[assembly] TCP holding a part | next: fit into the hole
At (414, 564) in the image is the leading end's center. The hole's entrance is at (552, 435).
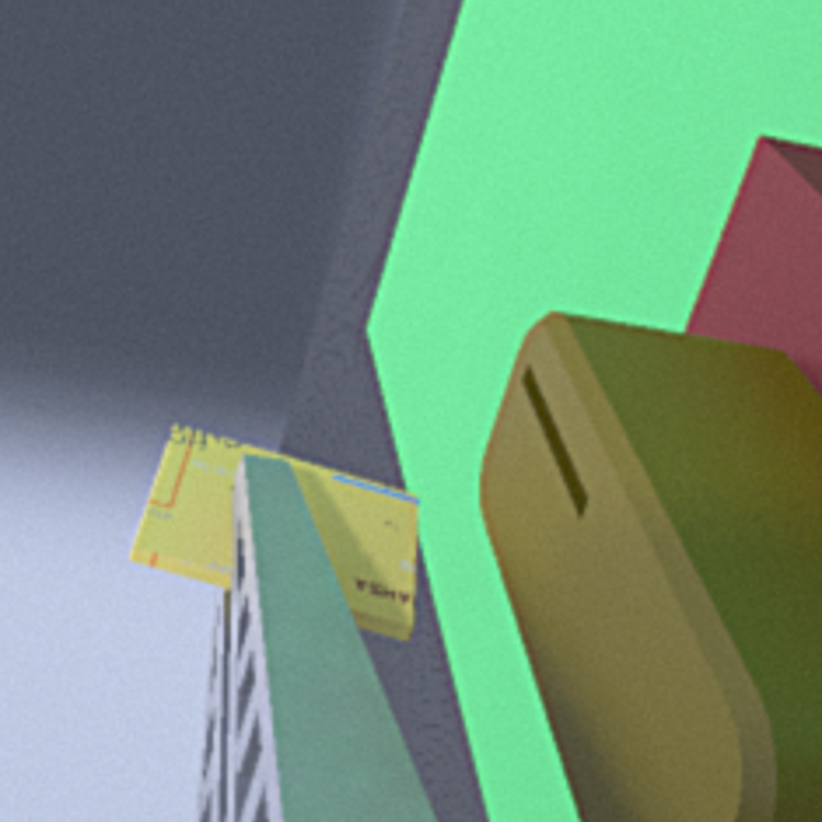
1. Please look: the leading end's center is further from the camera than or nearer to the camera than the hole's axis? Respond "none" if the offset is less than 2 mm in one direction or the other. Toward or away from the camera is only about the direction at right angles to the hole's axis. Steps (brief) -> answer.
Leading end at (414, 564), hole at (552, 435)
Gap along the axis ≈ 5.1 mm
Pushed straight in, it lands at (455, 569)
Its miss has a component of 82.4 px further from the camera
Scale that way ≈ 3.1 px/mm
Offset = 82.4 / 3.1 = 26.6 mm
Final answer: further
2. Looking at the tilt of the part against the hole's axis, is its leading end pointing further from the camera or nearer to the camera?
nearer
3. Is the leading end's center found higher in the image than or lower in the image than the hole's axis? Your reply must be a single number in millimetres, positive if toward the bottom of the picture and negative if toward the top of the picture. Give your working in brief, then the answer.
Leading end at (414, 564), hole at (552, 435)
Gap along the axis ≈ 5.1 mm
Pushed straight in, it lands at (455, 569)
Its miss has a component of 145.5 px toward the bottom of the picture
Scale that way ≈ 9.33 px/mm
Offset = 145.5 / 9.33 = 15.6 mm
Final answer: 15.6
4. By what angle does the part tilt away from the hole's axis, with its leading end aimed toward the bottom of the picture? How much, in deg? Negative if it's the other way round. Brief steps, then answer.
Leading end at (414, 564)
30 mm back along its center line: (169, 492)
If it were straight, that would be at (162, 531)
The difference has a component of 38.3 px toward the top of the picture
At about 9.06 px/mm, that's 38.3 / 9.06 = 4.2 mm
Its tail end leans asin(4.2 / 30) = 8° that way, so its leading end points toward the bottom of the picture
Final answer: 8
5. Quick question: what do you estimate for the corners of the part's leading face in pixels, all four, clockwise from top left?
(419, 496), (414, 627), (408, 641), (414, 509)
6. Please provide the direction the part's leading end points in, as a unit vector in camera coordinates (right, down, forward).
[0.96, 0.29, 0.04]
